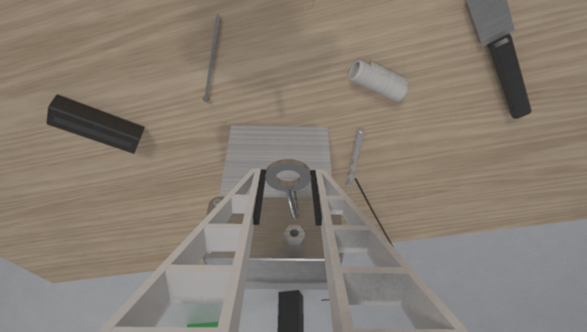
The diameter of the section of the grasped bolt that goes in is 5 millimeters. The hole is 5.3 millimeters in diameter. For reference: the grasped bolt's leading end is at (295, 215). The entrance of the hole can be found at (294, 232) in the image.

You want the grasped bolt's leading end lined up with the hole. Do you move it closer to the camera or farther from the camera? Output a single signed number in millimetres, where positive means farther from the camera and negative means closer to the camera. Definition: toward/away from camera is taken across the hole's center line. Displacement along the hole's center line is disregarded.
-5.6
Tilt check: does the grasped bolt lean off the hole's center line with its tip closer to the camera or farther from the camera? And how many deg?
1 degree farther
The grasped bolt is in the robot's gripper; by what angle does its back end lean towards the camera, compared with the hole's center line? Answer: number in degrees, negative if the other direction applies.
1
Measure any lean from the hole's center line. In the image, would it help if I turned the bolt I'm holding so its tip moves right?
No
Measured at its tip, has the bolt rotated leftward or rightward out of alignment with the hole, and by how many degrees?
Rightward, 7°
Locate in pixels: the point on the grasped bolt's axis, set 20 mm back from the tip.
(291, 195)
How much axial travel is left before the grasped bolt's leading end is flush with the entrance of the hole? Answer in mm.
9.2 mm
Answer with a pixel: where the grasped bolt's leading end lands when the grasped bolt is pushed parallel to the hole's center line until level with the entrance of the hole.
(294, 224)
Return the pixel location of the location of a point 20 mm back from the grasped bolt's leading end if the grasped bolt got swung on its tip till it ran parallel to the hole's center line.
(296, 194)
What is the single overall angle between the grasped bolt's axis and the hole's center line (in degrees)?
7
